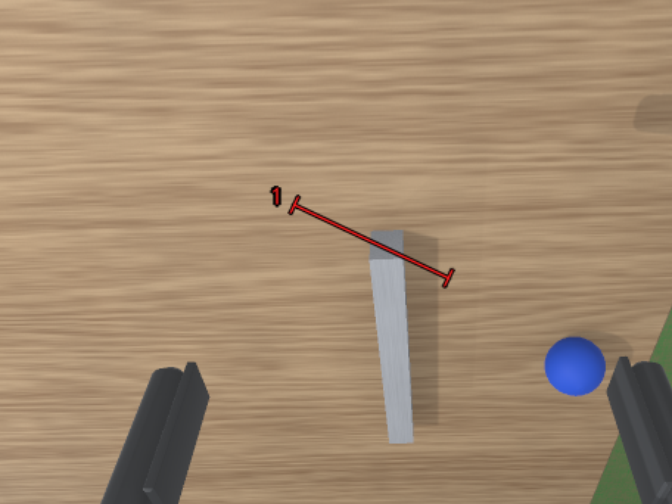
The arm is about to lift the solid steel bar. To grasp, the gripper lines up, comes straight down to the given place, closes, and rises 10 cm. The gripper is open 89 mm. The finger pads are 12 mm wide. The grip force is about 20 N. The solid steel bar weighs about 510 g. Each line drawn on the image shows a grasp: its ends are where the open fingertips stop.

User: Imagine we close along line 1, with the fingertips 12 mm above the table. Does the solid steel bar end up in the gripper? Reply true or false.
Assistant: false
